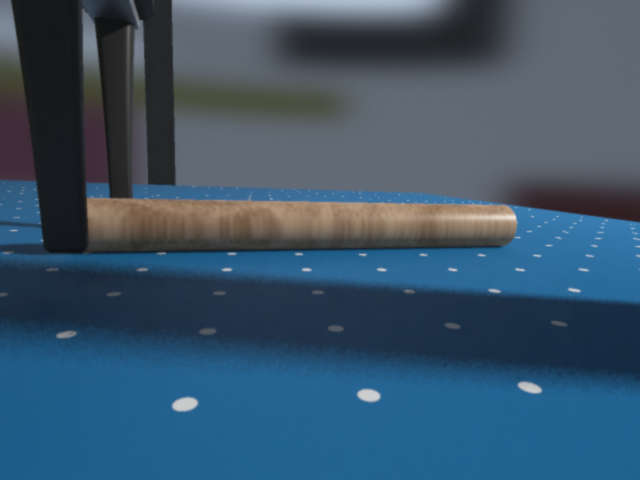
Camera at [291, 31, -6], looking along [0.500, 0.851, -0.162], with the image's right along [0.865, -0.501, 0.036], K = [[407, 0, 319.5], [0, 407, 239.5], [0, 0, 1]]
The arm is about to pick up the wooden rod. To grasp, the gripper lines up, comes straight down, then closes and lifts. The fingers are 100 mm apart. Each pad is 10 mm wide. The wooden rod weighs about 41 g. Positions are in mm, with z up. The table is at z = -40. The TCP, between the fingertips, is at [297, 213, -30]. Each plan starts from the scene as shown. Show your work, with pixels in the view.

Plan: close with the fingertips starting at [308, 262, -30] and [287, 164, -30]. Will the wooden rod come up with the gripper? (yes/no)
Open fingertips: [121, 213] and [69, 250]
Their height above the table: 10 mm
Way in: clear.
The fingers overlap it by 11 mm from their tips.
Width at the pads: 21 mm
Once gripped, the pads press on it head-on.
Weight: about 41 g
Center of mass: [317, 225], 88 mm horizontally from the middle of where it's gripped
The pads can hold that.
Answer: yes

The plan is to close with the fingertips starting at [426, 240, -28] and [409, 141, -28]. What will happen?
Open fingertips: [338, 210] and [438, 235]
Their height above the table: 12 mm
Way in: clear.
The fingers overlap it by 9 mm from their tips.
Width at the pads: 20 mm
Once gripped, the pads press on it about 5° from head-on.
Weight: about 41 g
Center of mass: [317, 225], 34 mm horizontally from the middle of where it's gripped
The pads can hold that.
Answer: It's held firmly, and lifts cleanly.

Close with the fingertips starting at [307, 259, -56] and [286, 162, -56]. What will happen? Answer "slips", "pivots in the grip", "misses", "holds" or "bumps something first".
Open fingertips: [122, 262] and [72, 338]
Their height above the table: -16 mm
Way in: a finger hits the table at [112, 233].
Answer: bumps something first
